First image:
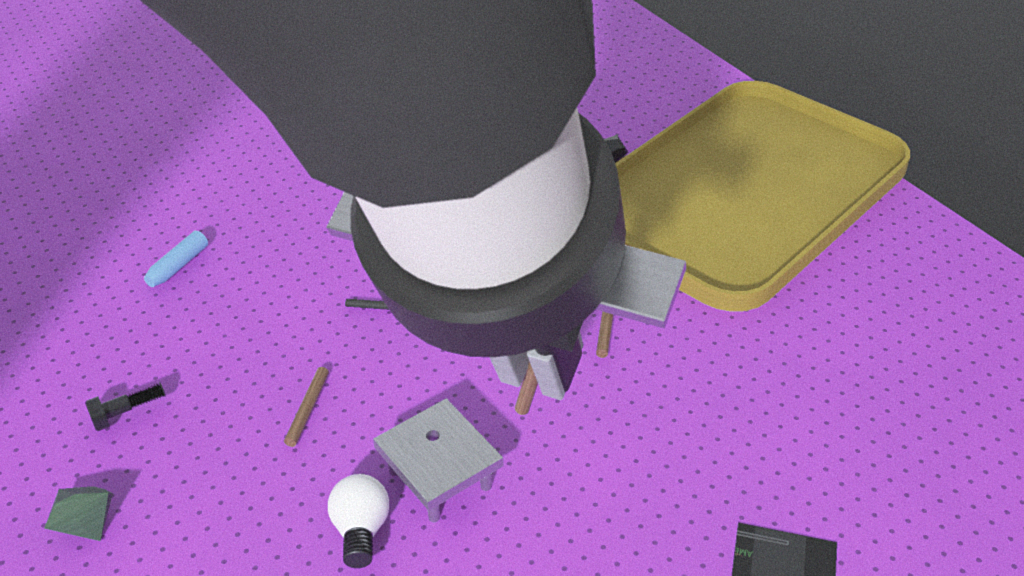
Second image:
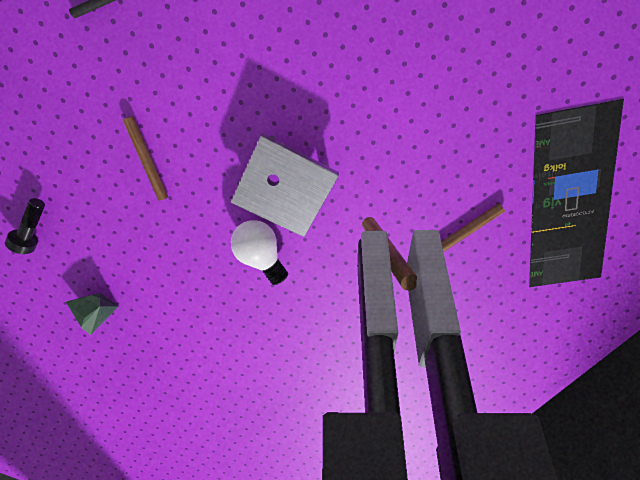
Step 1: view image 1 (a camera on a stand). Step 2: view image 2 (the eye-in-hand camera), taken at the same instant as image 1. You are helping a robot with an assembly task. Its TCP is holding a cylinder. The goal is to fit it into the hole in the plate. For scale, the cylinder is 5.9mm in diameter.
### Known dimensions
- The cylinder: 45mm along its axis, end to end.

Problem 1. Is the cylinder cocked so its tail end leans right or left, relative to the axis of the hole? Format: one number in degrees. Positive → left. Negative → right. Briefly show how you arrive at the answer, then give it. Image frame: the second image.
Leading end at [368, 223]
30 mm back along its center line: [393, 259]
If it were straight, that would be at [375, 260]
The difference has a component of 18.1 px right
At about 2.92 px/mm, that's 18.1 / 2.92 = 6.2 mm
Its tail end leans asin(6.2 / 30) = 12° that way, so its leading end points left
So: -12
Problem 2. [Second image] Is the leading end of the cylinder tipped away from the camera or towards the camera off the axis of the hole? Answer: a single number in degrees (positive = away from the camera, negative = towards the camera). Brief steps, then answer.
Leading end at [368, 223]
30 mm back along its center line: [393, 259]
If it were straight, that would be at [375, 260]
The difference has a component of 1.8 px towards the camera
At about 2.56 px/mm, that's 1.8 / 2.56 = 0.7 mm
Its tail end leans asin(0.7 / 30) = 1° that way, so its leading end points away from the camera
So: 1
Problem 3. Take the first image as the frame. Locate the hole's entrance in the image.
[432, 435]
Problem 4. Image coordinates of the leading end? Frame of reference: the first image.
[521, 408]
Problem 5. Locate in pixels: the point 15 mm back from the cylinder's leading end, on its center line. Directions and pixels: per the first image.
[529, 385]
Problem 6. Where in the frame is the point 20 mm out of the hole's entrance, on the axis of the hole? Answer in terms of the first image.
[430, 404]
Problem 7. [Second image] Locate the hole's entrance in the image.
[273, 180]
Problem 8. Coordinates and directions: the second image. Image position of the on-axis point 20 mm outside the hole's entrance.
[267, 195]
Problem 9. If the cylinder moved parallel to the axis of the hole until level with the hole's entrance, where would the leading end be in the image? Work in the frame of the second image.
[362, 187]
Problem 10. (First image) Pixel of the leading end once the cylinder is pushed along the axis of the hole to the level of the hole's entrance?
[522, 476]
